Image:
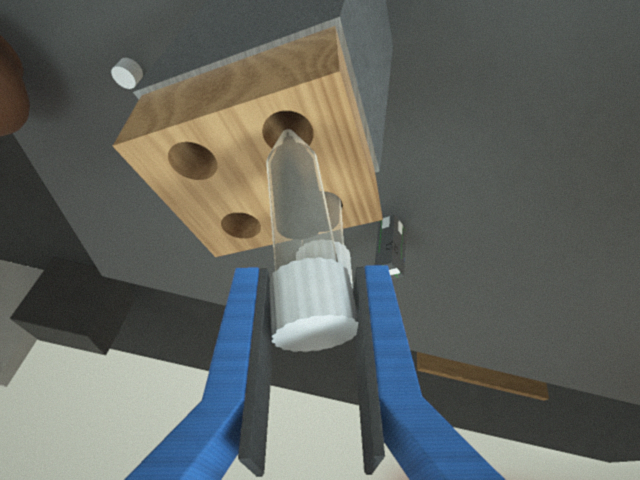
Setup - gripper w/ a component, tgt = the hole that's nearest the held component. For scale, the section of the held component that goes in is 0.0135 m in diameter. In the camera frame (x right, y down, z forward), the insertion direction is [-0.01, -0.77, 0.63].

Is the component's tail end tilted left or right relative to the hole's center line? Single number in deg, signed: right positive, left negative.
+7.7
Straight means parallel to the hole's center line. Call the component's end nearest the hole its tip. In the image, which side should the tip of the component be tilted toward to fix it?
Right
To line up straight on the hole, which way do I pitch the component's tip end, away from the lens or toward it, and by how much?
Away from the lens, 2.0°
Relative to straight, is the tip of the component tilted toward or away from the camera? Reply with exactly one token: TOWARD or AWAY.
TOWARD
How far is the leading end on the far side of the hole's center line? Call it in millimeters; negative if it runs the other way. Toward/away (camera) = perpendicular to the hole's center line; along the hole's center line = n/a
0.0
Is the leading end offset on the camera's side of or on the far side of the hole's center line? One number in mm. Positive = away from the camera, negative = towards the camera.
0.0
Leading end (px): [287, 134]
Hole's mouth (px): [288, 133]
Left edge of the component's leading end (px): [282, 134]
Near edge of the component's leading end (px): [288, 129]
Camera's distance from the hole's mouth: 10.9 cm
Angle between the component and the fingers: 7.9 degrees
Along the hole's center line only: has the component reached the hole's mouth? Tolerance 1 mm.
Yes
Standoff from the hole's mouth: 0.4 mm
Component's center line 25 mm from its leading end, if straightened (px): [283, 195]
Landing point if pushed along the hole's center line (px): [288, 133]
